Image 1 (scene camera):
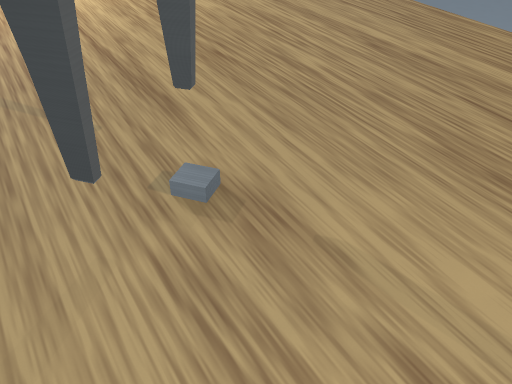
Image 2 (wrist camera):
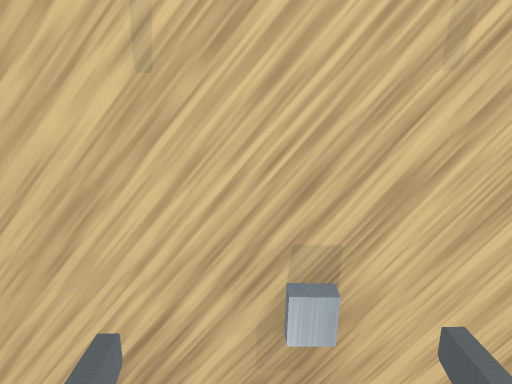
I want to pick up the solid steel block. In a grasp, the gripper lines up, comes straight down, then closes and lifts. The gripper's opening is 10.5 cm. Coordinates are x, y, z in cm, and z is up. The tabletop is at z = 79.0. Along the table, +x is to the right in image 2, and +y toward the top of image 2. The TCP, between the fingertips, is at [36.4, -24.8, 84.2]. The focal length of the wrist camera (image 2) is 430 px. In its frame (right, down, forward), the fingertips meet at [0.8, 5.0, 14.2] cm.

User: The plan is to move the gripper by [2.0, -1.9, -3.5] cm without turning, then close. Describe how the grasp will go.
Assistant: The fingers miss it, and close on air.
